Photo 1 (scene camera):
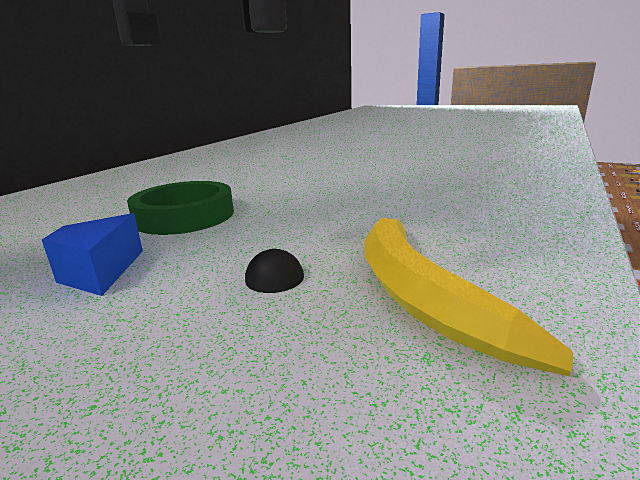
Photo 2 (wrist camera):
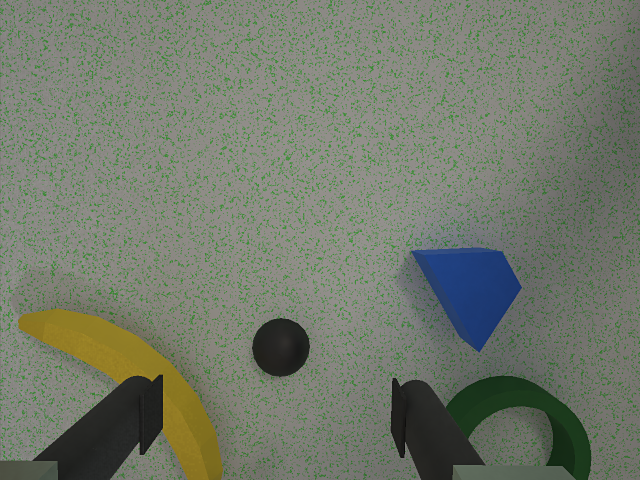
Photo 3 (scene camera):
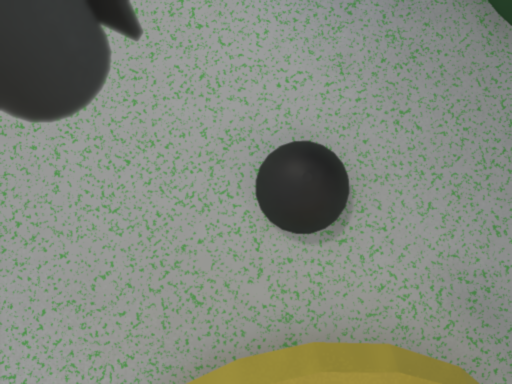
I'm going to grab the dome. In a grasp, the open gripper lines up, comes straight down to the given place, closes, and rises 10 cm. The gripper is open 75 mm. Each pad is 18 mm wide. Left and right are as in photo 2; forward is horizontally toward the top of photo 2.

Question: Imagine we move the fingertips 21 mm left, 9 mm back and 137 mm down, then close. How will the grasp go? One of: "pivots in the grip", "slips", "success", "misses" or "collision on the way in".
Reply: slips
